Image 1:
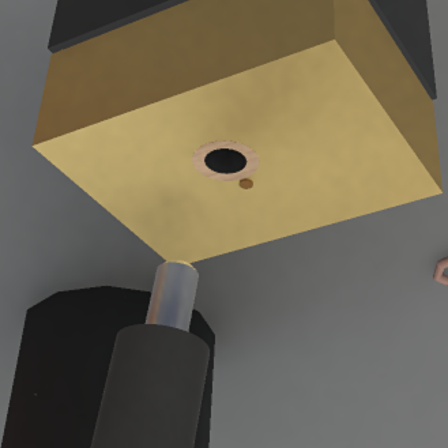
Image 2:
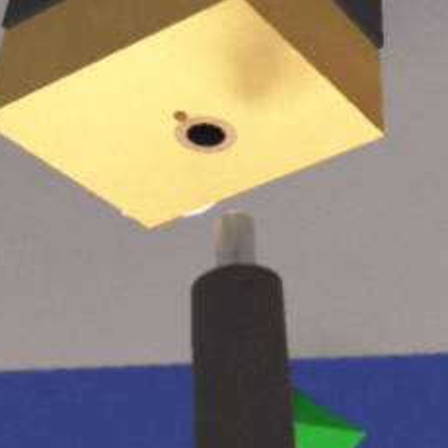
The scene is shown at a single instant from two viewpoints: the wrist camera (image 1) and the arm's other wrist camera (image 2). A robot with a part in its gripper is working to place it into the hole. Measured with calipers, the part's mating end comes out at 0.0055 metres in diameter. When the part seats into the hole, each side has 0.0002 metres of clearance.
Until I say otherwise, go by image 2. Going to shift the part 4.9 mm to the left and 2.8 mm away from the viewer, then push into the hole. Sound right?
No. Swing the part's rear end 5 deg to the left and 4 deg away from the viewer, pivoting on its leading end. Then make that move, and guide it straight in.
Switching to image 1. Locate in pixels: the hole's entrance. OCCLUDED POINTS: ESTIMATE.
x=225, y=161
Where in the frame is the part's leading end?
x=179, y=267
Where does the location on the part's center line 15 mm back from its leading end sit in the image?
x=157, y=375
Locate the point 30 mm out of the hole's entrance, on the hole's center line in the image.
x=213, y=360
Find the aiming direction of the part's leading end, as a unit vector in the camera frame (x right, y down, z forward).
[0.12, -0.81, 0.58]
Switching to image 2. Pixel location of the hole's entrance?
x=205, y=134
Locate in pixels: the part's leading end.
x=233, y=219
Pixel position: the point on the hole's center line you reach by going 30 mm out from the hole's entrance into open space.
x=187, y=320
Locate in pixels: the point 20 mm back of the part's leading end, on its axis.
x=240, y=352
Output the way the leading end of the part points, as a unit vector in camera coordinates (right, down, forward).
[-0.16, -0.72, 0.67]
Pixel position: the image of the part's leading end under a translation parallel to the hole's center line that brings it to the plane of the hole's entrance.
x=240, y=125
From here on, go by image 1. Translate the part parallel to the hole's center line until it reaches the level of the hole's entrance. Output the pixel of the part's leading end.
x=187, y=167
